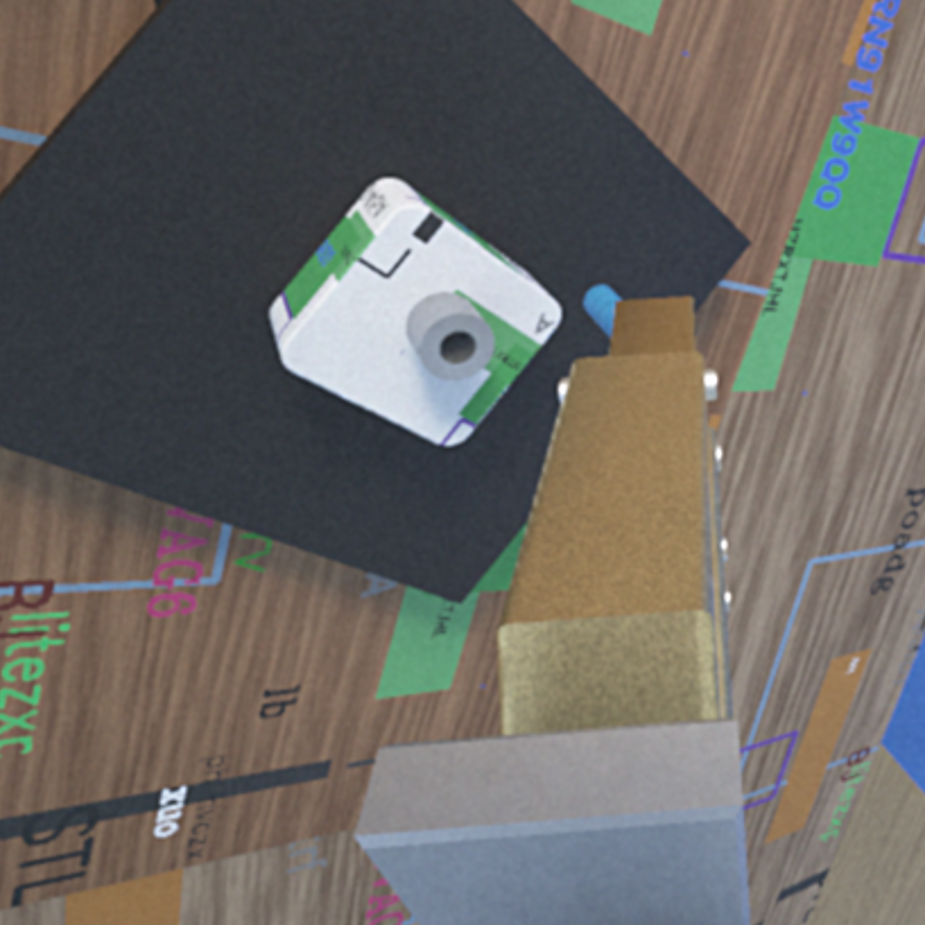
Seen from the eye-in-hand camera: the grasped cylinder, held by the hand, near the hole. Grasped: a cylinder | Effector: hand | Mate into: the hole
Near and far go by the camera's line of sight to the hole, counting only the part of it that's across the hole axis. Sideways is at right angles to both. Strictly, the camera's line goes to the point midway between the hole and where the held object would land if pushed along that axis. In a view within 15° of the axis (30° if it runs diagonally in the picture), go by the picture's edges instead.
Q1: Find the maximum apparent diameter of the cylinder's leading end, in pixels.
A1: 33 px
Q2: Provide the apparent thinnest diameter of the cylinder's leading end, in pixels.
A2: 26 px
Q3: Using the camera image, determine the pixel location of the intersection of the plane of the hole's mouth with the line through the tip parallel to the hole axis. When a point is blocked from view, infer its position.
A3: x=594, y=295
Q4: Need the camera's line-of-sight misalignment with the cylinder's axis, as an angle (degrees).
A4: 38°
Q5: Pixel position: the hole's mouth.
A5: x=458, y=347
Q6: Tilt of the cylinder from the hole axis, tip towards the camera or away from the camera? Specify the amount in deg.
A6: towards, 6°
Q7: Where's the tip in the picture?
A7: x=599, y=299
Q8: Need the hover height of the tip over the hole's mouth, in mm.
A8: 2.7 mm
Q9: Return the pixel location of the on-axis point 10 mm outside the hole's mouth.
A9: x=471, y=367
